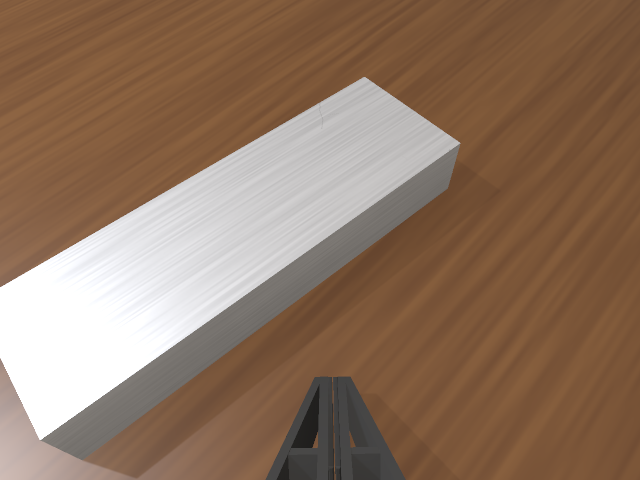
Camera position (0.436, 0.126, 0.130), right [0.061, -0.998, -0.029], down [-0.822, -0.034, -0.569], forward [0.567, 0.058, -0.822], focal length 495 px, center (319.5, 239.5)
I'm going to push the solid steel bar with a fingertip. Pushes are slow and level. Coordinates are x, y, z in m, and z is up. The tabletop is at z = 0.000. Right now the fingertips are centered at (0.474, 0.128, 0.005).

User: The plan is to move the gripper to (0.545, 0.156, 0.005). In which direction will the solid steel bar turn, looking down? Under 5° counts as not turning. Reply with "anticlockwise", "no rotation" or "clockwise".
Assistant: anticlockwise
